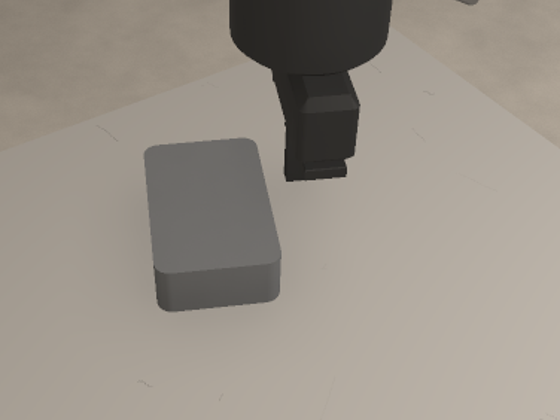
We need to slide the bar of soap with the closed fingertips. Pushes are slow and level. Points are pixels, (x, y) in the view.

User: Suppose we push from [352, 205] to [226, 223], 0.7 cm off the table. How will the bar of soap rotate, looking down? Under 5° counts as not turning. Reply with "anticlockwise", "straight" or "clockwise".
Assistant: straight
